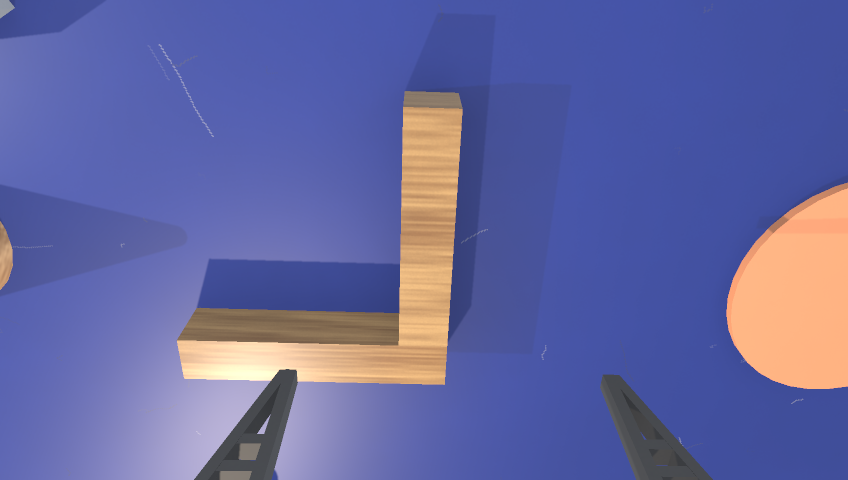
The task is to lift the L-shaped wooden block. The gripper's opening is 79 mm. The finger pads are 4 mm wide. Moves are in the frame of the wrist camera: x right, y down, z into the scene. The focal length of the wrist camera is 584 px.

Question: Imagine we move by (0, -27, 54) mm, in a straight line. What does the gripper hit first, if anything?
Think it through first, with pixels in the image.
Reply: Path of the gripper's tip: (449, 378) to (442, 265)
Height above the table: 88 mm to 28 mm
Nothing is in the way.
Answer: Nothing
